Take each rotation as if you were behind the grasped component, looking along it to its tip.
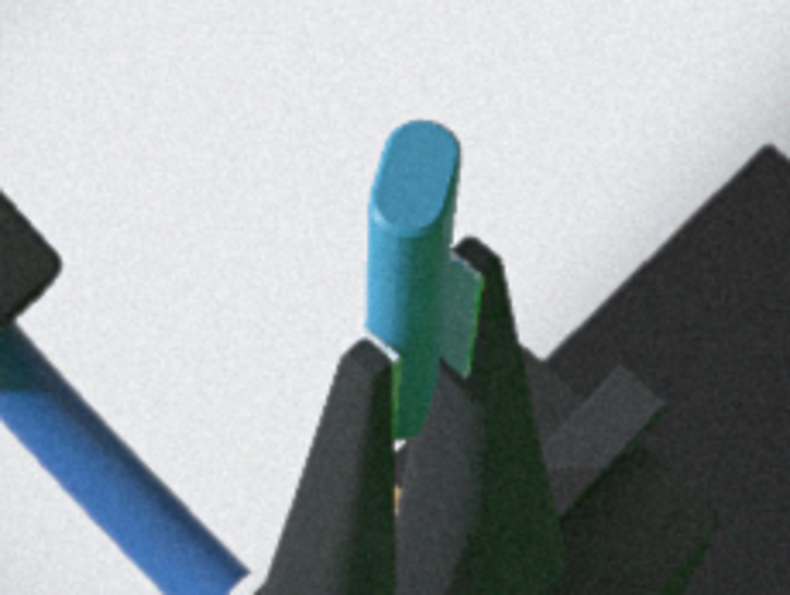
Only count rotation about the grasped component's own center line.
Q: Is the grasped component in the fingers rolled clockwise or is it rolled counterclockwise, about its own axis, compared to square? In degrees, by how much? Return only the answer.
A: 28 deg clockwise
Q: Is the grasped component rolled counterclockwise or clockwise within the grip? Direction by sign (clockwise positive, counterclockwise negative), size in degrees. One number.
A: 28
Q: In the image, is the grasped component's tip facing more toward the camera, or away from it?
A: toward
